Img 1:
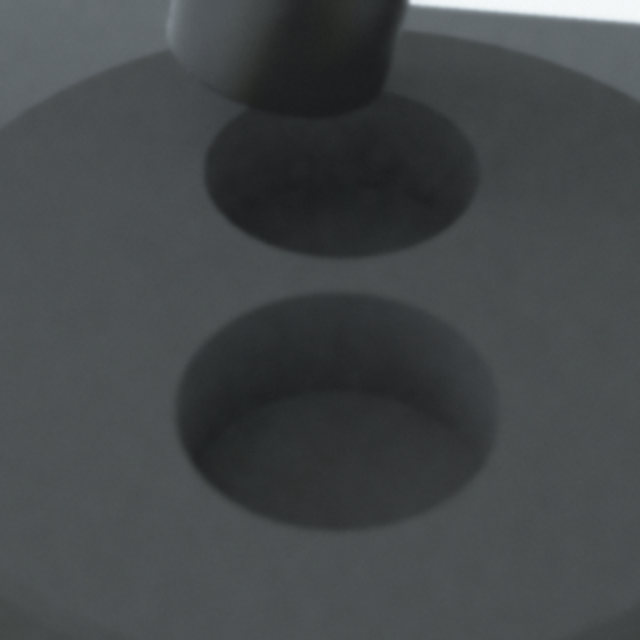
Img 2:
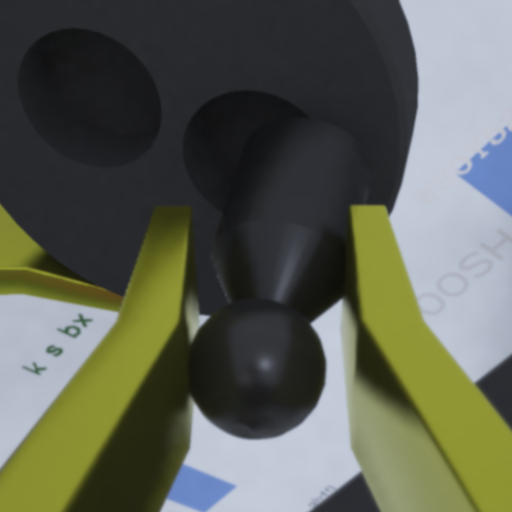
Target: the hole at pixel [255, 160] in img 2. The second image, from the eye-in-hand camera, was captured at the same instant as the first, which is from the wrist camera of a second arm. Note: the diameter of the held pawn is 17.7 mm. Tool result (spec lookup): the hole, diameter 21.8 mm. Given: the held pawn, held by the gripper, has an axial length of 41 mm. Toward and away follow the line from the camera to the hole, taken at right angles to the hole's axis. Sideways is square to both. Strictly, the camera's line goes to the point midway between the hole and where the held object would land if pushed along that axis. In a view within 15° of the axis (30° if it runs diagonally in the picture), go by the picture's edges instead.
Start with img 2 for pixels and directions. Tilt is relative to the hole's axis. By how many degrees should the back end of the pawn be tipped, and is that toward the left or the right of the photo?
6°, toward the left.

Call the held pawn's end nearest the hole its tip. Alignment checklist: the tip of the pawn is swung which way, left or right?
left

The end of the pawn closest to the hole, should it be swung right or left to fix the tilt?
It should be swung right.

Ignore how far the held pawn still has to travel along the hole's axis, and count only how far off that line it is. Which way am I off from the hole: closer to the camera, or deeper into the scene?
Closer to the camera.

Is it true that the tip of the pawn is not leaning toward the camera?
No

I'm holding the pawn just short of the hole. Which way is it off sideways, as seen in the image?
Right.

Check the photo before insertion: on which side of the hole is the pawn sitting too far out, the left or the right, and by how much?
The right, 7 mm

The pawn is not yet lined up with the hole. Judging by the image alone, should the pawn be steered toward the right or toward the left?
Toward the left
